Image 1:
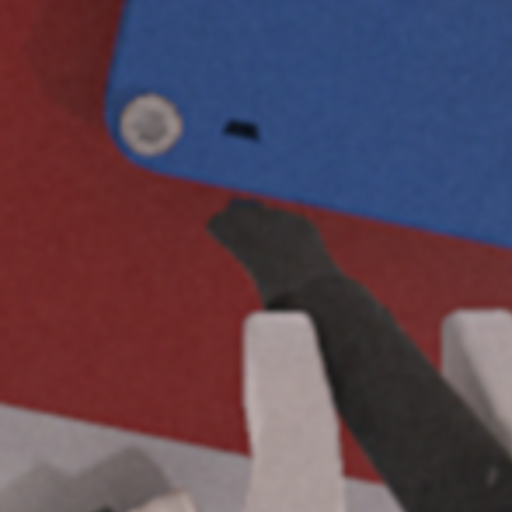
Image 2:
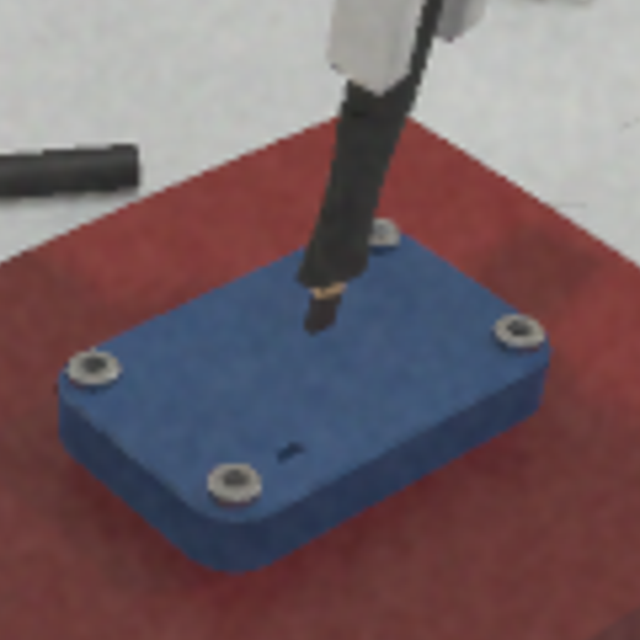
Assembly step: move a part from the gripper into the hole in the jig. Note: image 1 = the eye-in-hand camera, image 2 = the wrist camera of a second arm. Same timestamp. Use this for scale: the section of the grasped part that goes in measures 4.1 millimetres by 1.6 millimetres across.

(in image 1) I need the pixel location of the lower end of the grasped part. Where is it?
(244, 205)
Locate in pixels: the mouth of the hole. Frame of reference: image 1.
(241, 129)
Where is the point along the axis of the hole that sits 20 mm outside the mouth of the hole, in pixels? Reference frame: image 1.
(260, 164)
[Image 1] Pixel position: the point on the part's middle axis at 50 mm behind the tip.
(409, 422)
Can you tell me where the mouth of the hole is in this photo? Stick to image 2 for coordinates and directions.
(288, 451)
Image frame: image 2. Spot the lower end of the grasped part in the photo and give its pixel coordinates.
(316, 327)
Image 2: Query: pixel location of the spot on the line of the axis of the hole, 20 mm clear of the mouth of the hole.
(299, 326)
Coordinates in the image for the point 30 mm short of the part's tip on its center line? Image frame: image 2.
(376, 107)
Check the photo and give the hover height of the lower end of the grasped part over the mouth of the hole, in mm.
22.8 mm
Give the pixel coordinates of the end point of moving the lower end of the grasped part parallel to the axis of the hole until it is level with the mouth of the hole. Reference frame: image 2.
(303, 471)
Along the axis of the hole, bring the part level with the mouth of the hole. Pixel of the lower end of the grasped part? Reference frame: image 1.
(225, 161)
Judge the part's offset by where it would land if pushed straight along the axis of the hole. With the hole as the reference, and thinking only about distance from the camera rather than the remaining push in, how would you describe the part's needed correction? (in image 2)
Further from the camera
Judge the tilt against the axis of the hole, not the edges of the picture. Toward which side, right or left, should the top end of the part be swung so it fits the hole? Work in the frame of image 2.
left
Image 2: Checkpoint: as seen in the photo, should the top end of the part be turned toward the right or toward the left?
left
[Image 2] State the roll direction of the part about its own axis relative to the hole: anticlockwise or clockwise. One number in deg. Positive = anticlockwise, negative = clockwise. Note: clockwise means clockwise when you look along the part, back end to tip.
+3
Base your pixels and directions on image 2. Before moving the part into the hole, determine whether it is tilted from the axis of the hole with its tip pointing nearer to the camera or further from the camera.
Nearer
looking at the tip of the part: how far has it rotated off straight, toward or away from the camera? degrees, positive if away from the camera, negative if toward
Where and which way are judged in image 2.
-4°
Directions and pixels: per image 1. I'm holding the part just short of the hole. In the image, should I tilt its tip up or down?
Down
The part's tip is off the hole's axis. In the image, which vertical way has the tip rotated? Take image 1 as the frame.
Up
